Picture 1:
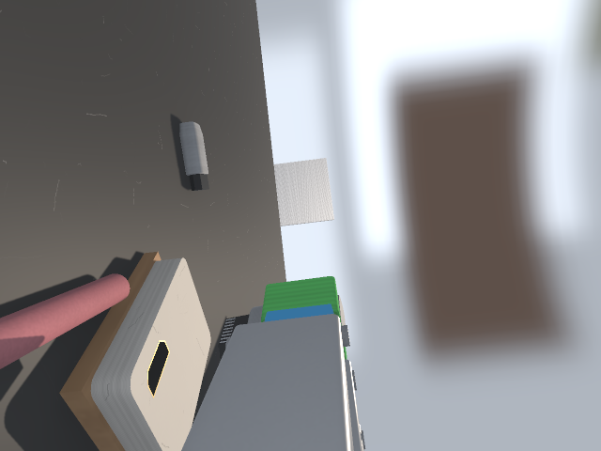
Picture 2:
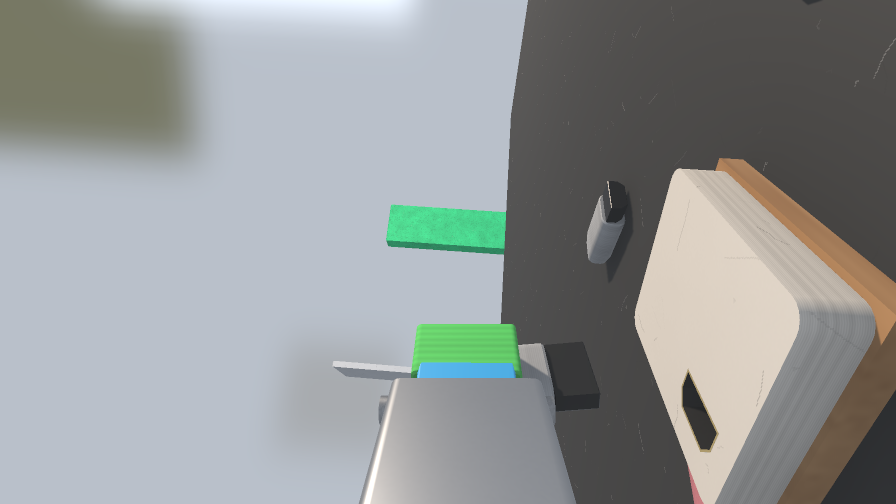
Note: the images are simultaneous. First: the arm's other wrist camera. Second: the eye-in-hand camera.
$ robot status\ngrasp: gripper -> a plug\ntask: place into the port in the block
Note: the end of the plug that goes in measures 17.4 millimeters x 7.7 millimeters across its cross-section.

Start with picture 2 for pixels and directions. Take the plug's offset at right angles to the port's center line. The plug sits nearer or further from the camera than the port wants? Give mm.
Further, 6 mm.

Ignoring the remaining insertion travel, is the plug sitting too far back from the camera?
Yes.

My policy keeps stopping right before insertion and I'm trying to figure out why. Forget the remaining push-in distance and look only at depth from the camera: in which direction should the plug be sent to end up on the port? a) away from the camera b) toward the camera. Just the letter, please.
b

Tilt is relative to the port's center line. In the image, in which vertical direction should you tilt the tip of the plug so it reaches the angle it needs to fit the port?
Down

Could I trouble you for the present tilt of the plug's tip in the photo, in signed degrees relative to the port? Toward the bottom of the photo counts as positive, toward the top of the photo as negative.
-9.2°

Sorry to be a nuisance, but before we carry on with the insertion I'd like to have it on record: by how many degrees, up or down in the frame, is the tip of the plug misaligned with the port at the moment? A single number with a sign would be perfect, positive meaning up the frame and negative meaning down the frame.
+9.2°

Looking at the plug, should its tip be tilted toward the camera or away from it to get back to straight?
away

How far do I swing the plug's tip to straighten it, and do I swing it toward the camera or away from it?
3.4°, away from the camera

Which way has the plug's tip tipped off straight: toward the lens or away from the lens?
Toward the lens, by 3.4°.

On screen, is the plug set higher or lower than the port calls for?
higher

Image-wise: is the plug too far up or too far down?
Too far up

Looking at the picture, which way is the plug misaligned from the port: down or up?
Up
